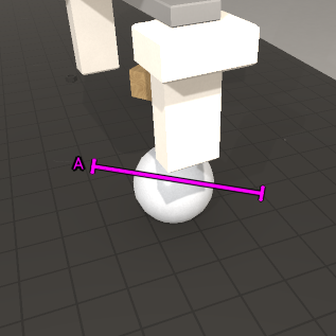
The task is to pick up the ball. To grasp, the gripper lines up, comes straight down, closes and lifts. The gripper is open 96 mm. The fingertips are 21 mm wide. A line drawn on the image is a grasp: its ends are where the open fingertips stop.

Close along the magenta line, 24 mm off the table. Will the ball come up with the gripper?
Yes
